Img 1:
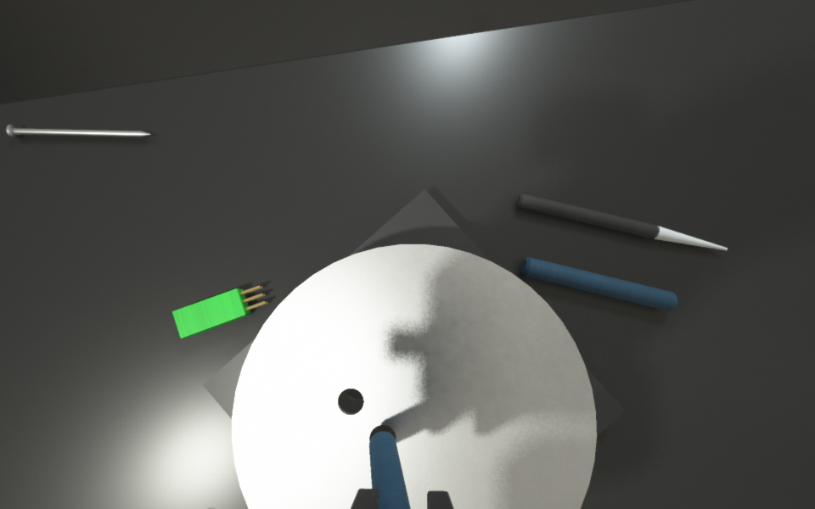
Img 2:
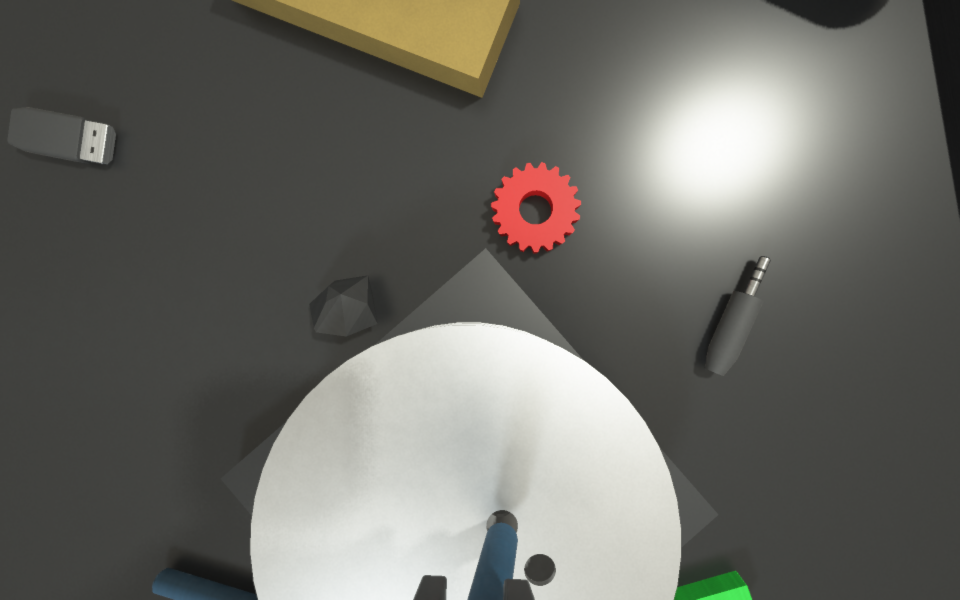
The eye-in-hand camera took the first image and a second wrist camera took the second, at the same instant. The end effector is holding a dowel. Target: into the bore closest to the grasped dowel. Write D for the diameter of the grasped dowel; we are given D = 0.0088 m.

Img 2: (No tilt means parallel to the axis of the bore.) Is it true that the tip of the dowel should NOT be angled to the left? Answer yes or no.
no

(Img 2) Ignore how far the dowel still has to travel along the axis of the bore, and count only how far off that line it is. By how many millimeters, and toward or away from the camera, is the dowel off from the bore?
1 mm away from the camera.

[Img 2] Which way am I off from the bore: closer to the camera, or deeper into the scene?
Deeper into the scene.

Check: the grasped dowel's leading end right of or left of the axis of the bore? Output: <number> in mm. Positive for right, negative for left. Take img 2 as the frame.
0

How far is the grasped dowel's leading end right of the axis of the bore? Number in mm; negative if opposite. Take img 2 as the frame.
0

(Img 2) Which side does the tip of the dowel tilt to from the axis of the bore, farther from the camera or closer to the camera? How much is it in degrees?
farther, 3.4 deg
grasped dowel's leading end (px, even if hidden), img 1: x=382, y=443
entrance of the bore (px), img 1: x=382, y=438
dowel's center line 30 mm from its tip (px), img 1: x=390, y=498
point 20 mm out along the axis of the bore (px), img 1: x=378, y=466
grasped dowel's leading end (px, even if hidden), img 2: x=502, y=537
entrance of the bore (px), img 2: x=502, y=526
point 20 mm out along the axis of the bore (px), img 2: x=505, y=564
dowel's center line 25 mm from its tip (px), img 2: x=491, y=586
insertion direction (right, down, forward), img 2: [0.01, 0.02, 1.00]
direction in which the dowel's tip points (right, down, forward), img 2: [0.14, 0.07, 0.99]
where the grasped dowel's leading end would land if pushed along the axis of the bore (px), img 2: x=501, y=528
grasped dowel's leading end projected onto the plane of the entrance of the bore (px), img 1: x=383, y=436
